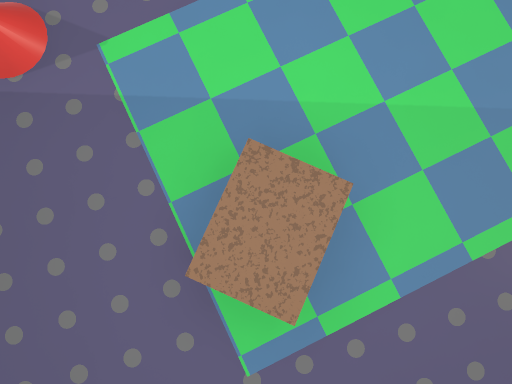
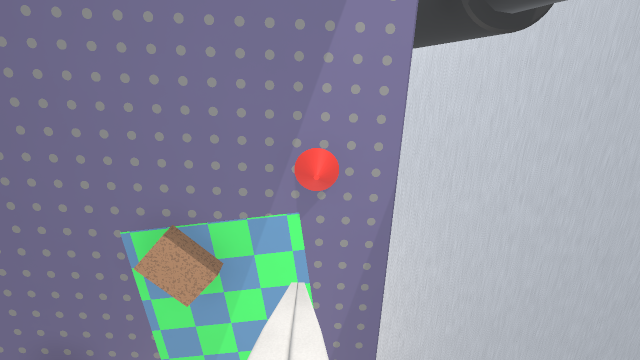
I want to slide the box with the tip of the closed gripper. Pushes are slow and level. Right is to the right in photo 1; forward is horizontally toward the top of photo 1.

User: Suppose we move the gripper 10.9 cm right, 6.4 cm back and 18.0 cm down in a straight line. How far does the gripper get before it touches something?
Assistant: All the way
